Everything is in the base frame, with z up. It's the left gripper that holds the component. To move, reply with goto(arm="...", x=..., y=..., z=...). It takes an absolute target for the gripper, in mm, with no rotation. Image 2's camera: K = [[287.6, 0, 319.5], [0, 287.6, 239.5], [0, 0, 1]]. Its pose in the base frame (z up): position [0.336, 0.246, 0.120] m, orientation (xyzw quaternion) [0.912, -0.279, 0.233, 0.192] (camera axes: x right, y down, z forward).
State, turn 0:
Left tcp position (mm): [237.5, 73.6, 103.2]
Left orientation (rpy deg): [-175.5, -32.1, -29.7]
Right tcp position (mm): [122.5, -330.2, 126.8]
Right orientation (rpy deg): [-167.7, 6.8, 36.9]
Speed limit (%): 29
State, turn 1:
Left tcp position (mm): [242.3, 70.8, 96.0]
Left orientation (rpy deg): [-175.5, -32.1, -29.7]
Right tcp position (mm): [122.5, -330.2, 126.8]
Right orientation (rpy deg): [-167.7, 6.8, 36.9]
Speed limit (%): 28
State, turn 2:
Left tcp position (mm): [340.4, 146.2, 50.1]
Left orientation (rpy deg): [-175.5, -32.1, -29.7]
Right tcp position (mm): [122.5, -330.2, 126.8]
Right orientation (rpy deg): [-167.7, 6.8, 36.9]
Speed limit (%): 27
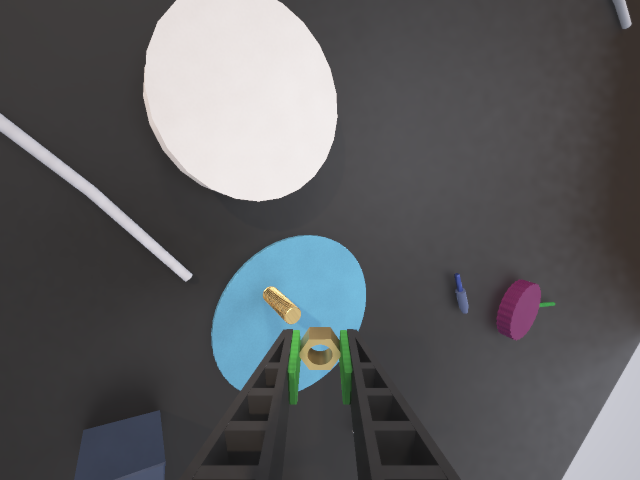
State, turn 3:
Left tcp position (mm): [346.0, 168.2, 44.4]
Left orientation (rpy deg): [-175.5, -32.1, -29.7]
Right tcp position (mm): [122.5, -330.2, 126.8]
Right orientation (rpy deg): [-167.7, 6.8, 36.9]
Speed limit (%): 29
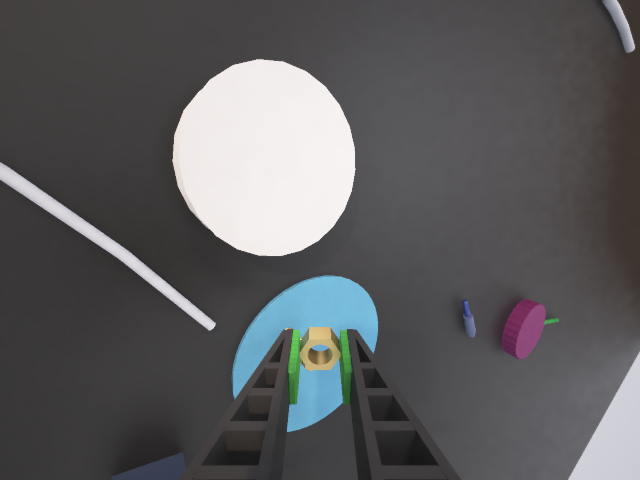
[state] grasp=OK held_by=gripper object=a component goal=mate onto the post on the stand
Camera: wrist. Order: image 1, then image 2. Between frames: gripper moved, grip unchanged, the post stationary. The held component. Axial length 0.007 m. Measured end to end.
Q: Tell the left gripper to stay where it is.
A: goto(arm="left", x=346.0, y=168.2, z=44.4)

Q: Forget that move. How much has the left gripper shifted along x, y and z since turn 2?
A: [5.6, 22.0, -5.7]

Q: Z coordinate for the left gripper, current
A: 44.4
